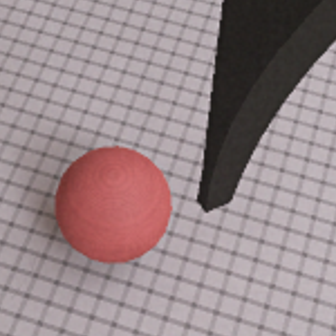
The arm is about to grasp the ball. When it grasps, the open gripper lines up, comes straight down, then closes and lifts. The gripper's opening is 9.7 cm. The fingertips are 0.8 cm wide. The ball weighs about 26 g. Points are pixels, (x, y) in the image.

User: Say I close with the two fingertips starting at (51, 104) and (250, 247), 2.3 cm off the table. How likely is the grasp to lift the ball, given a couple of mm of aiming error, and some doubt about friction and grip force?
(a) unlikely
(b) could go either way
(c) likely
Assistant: b
